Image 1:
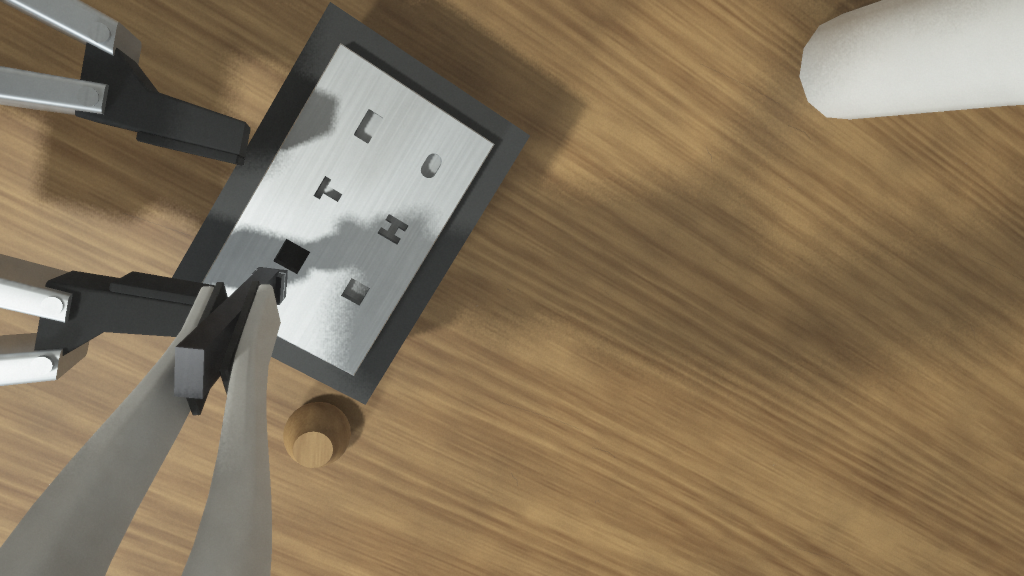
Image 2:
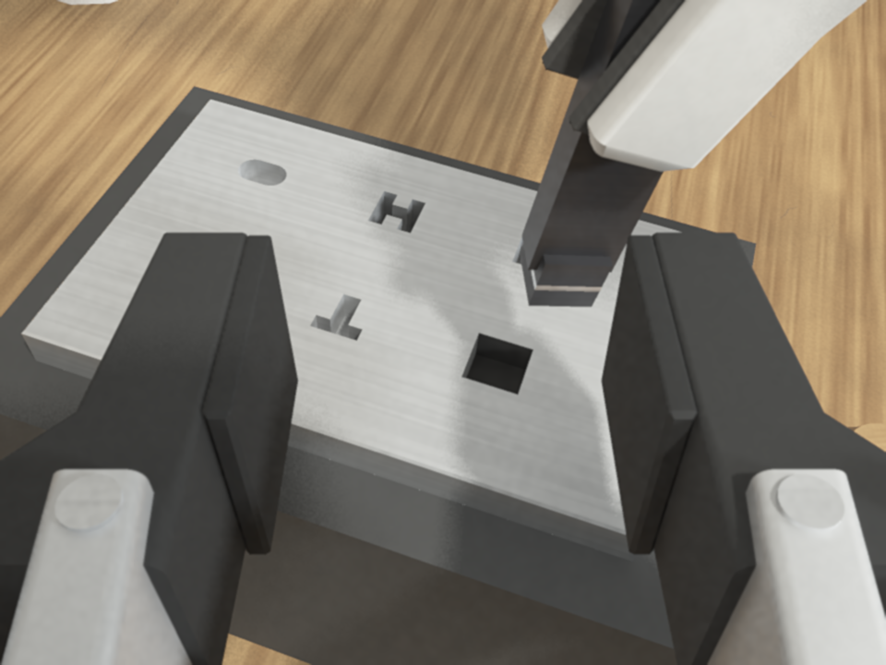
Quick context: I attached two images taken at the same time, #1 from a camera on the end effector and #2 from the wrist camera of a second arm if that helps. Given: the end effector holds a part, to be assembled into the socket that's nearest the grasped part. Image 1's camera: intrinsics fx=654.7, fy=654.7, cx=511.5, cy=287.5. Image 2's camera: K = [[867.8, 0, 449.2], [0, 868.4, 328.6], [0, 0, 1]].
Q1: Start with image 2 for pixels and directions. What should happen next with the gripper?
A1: Tilt the part's rear end 6 deg to the left, pivoting on its tip. Twist it 24 deg clockwise, as seen from its rear end. Shift the part 0.0050 m to the left. Then push it straight in.
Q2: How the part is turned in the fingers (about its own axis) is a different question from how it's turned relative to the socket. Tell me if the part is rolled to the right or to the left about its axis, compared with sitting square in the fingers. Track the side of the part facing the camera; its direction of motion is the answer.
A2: Left
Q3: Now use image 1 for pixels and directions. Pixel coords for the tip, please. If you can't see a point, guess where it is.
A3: (272, 281)
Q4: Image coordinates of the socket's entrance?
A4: (291, 256)
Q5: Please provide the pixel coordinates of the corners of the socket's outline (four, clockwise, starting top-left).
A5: (286, 238), (310, 252), (297, 274), (273, 261)
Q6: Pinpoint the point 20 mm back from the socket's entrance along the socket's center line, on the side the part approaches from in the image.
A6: (281, 266)
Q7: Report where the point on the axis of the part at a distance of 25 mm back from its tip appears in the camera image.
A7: (249, 307)
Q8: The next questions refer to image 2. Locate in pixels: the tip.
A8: (554, 281)
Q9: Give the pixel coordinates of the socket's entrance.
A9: (498, 363)
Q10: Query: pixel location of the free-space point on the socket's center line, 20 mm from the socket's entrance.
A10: (515, 274)
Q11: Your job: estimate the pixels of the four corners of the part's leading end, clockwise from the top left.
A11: (520, 256), (578, 258), (589, 307), (529, 305)
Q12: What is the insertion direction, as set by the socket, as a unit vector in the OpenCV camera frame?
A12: [-0.07, 0.60, 0.80]
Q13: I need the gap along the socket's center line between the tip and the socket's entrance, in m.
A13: 0.0207
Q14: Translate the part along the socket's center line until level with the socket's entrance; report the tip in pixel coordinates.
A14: (530, 372)
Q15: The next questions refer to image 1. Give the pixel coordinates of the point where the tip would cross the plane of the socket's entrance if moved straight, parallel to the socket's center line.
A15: (284, 269)
